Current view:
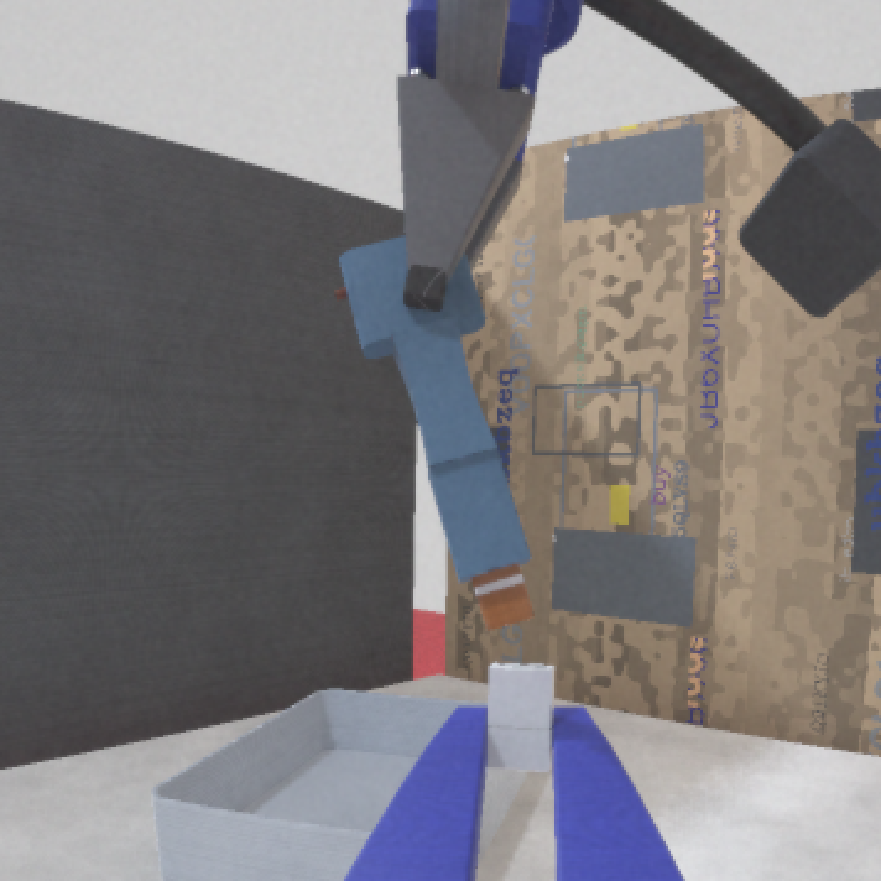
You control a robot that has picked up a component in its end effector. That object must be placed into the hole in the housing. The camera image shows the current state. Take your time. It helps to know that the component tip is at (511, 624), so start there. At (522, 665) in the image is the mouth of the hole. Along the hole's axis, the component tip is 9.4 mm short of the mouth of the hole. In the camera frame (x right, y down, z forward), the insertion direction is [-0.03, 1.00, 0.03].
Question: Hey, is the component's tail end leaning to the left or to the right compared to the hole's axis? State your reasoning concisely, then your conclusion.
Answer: Tip at (511, 624)
50 mm back along its center line: (448, 417)
If it were straight, that would be at (518, 401)
The difference has a component of 70.7 px to the left
At about 4.37 px/mm, that's 70.7 / 4.37 = 16.2 mm
Its tail end leans asin(16.2 / 50) = 19° that way, so its tip points to the right
=> left
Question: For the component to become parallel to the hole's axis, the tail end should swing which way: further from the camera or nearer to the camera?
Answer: nearer
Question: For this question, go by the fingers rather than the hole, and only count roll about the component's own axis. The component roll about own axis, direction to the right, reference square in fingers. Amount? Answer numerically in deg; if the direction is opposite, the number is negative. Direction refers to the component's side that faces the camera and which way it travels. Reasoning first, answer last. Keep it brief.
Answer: Across its tip, its midline runs from (489, 630) to (533, 617)
Square in the fingers, that would run from (489, 631) to (533, 617)
So it's rolled about 0°
=> 0
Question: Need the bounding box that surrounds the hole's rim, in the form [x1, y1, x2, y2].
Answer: [496, 663, 547, 668]
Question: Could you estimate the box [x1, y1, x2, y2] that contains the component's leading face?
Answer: [488, 617, 533, 631]
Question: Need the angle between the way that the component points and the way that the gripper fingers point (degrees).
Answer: 25°
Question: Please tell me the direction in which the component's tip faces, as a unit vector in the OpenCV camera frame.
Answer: [0.30, 0.95, -0.10]
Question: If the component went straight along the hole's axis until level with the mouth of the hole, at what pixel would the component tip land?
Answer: (510, 665)
